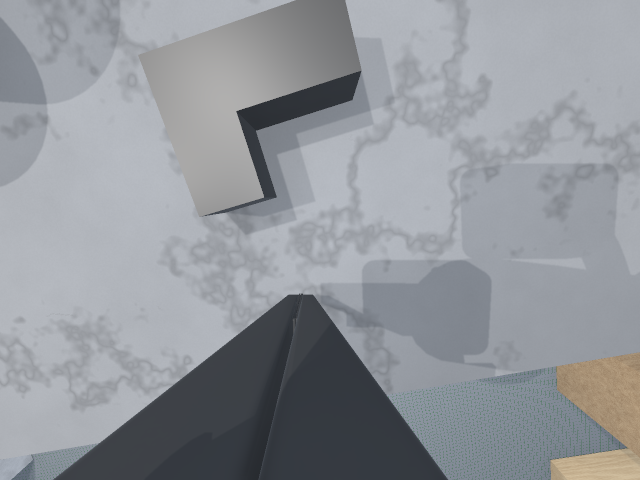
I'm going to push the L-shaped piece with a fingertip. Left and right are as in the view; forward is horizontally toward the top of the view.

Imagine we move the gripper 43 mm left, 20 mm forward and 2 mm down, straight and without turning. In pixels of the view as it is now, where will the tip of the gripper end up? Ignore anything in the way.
[205, 260]

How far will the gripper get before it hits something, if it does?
All the way
